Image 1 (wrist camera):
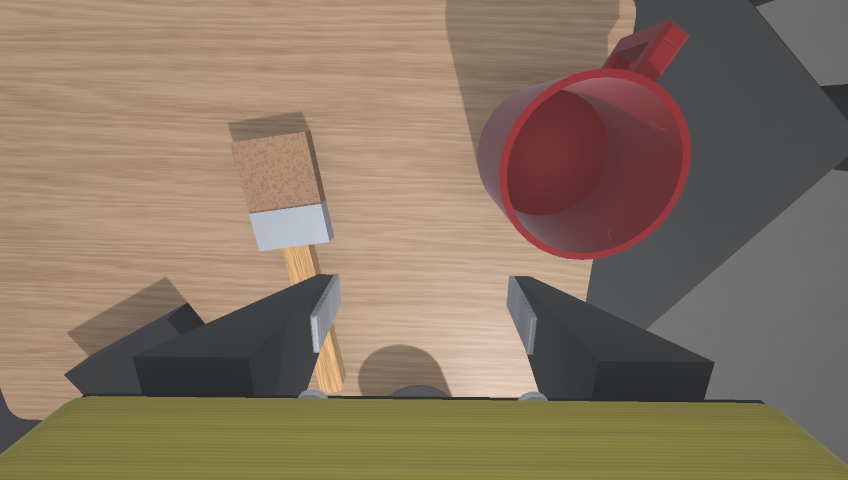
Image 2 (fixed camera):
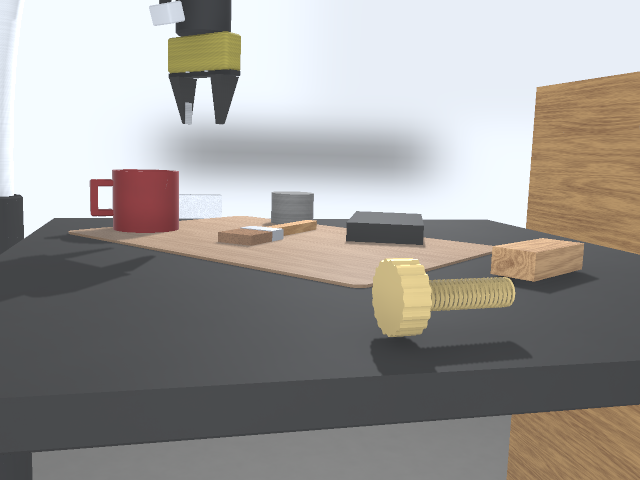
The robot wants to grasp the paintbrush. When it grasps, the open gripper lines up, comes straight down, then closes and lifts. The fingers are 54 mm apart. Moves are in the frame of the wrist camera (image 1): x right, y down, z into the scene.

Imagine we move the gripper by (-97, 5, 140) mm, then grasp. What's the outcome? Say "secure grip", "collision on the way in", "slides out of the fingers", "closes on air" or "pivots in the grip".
secure grip

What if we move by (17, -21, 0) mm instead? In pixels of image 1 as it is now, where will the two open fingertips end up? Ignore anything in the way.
(393, 222) and (560, 223)

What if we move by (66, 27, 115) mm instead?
(485, 307) and (572, 308)
